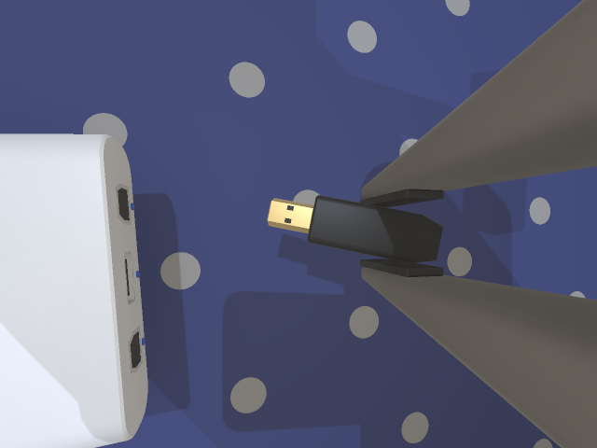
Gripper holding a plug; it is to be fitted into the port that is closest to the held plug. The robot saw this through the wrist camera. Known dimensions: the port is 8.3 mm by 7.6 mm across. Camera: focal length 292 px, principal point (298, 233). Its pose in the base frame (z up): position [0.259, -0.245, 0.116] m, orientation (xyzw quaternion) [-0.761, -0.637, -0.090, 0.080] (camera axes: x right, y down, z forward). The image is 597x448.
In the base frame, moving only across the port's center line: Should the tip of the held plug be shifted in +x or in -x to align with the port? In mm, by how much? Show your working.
Move down in the image ≈ -4.2 mm, along [0.99, -0.10, -0.09]
Move away from the camera ≈ 2.0 mm, along [-0.09, 0.01, -1.00]
x: -4.2 × 0.99 + 2.0 × -0.09 = -4.3 mm
Answer: -x, 4.3 mm
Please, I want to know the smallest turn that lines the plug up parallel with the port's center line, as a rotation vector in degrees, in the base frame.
[-19, 2, 16]
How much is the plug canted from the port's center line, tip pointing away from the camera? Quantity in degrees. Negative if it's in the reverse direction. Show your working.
If it were straight, the plug would be seen about 99° from end-on
It's seen about 79° from end-on
Its tail end leans 99 - 79 = 20° towards the camera, so its tip points away from the camera
Answer: 20
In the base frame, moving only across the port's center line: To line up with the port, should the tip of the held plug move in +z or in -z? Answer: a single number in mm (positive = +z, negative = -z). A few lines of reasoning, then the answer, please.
Move down in the image ≈ -4.2 mm, along [0.99, -0.10, -0.09]
Move away from the camera ≈ 2.0 mm, along [-0.09, 0.01, -1.00]
z: -4.2 × -0.09 + 2.0 × -1.0 = -1.6 mm
Answer: -1.6
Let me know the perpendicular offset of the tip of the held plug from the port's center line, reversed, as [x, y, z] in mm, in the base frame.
[-4.3, 0.4, -1.6]
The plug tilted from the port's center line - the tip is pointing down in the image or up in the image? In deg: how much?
Up, 13°
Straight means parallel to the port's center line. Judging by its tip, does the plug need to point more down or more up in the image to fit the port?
down
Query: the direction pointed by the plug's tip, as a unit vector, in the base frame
[-0.35, -0.88, -0.32]
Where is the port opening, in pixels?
(123, 204)
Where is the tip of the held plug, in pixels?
(271, 211)
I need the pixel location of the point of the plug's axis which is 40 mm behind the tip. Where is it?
(412, 239)
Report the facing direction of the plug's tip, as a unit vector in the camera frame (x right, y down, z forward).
[-0.98, -0.19, 0.09]
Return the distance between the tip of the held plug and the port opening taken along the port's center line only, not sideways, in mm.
38.2 mm
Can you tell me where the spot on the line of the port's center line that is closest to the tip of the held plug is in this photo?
(269, 197)
